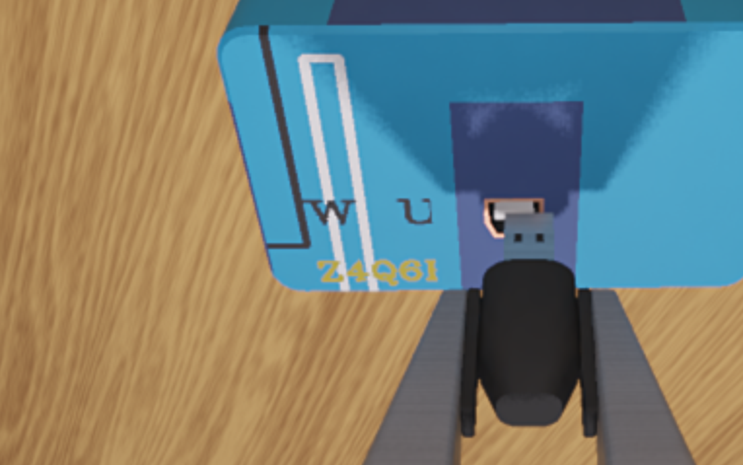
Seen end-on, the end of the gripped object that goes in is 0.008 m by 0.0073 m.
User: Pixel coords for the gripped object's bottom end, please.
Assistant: x=529, y=226

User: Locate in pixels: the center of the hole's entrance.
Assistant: x=514, y=218

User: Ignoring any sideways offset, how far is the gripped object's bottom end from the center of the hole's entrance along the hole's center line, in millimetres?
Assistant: 0 mm

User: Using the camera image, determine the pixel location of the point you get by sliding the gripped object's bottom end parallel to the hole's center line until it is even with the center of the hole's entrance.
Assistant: x=529, y=225

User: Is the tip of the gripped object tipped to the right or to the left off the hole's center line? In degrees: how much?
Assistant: 0.8° right

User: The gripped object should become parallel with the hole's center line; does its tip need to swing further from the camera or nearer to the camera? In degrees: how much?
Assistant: 0.1° further

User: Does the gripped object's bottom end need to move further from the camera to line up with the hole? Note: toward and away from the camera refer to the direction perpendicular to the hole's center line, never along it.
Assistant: No

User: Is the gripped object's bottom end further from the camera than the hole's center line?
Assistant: Yes
